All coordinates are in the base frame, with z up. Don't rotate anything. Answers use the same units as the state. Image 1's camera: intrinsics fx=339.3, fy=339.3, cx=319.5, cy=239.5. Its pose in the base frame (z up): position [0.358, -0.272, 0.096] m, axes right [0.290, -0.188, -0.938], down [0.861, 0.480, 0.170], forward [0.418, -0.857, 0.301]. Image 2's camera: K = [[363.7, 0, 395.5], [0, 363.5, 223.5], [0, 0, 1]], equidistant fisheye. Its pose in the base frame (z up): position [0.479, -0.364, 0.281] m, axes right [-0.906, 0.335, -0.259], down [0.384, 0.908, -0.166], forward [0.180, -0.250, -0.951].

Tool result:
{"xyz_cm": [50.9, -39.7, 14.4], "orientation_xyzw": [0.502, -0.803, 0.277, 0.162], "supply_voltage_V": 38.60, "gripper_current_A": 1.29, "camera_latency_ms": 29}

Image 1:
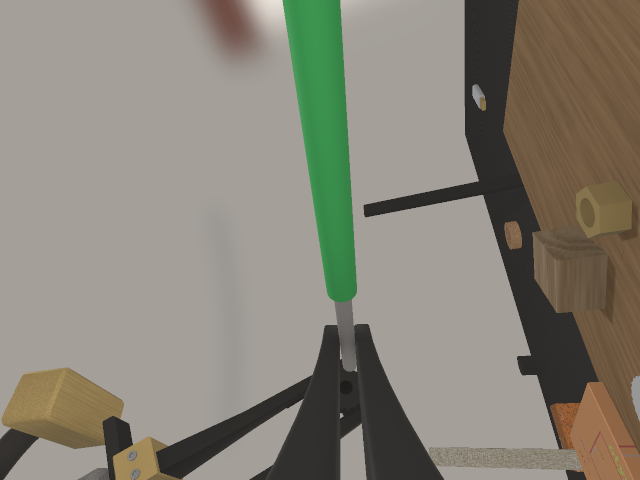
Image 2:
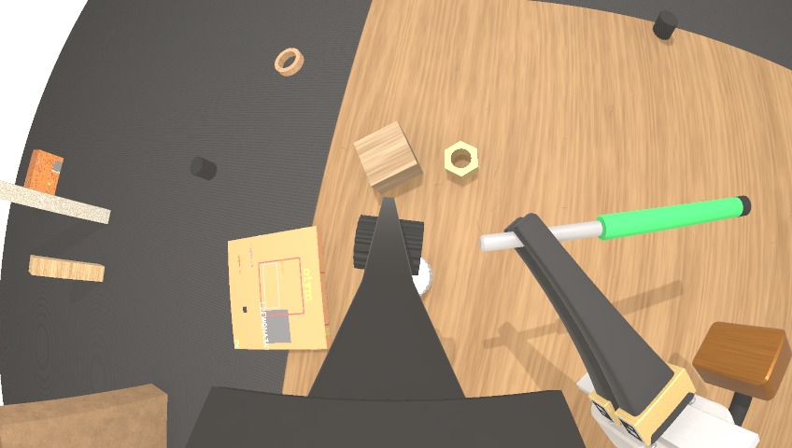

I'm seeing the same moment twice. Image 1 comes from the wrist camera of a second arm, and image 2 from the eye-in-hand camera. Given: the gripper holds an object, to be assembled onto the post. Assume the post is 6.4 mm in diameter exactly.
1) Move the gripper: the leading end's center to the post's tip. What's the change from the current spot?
[-2.1, 0.6, -0.8]
